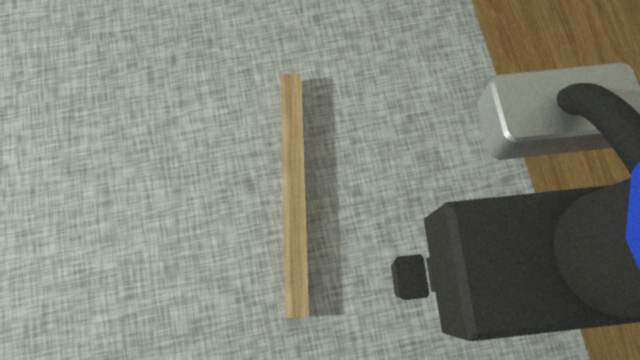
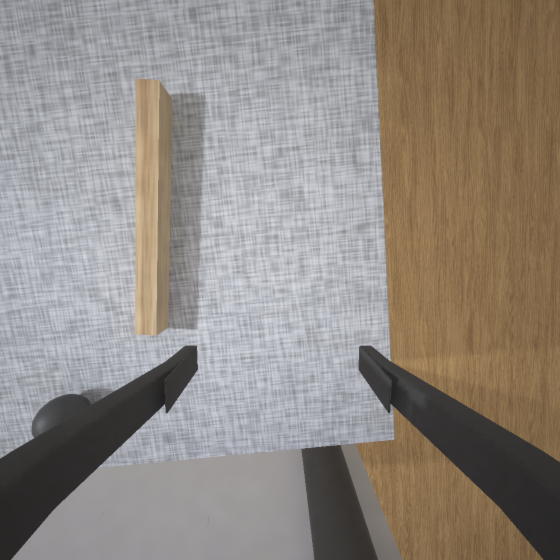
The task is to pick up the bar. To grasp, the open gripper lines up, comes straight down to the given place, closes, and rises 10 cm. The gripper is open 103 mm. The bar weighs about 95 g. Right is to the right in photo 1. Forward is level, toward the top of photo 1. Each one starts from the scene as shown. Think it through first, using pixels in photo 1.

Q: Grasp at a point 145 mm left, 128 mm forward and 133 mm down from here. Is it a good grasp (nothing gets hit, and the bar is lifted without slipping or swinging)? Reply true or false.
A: Open fingertips: [249, 166] and [342, 156]
Their height above the table: -3 mm
Way in: a finger hits the table at [341, 149].
Answer: false

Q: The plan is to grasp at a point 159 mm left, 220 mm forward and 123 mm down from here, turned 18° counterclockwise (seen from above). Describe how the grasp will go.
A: Open fingertips: [242, 97] and [325, 64]
Their height above the table: 7 mm
Way in: clear.
The fingers overlap it by 21 mm from their tips.
They only catch its edge, so the first finger pushes it aside.
Answer: A finger catches its edge, and pushes it aside.

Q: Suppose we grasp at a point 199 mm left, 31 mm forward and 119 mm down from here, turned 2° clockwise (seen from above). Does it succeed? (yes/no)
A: Open fingertips: [191, 252] and [291, 244]
Their height above the table: 11 mm
Way in: a finger hits the bar at [291, 234].
Answer: no

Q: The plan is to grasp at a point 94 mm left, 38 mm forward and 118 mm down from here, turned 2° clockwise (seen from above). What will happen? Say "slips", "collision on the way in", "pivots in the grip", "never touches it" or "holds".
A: Open fingertips: [294, 244] and [394, 237]
Their height above the table: 12 mm
Way in: a finger hits the bar at [293, 251].
Answer: collision on the way in

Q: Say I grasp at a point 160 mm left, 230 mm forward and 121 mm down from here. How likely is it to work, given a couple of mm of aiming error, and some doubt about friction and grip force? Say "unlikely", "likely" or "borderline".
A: Open fingertips: [237, 75] and [328, 67]
Their height above the table: 9 mm
Way in: clear.
Between the pads: nothing. They close 4 mm to the side of it.
Answer: unlikely

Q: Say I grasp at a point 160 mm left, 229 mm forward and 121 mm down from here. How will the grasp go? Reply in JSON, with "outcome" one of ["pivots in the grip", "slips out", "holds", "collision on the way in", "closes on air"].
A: Open fingertips: [237, 77] and [328, 68]
Their height above the table: 9 mm
Way in: clear.
Between the pads: nothing. They close 2 mm to the side of it.
Answer: {"outcome": "closes on air"}
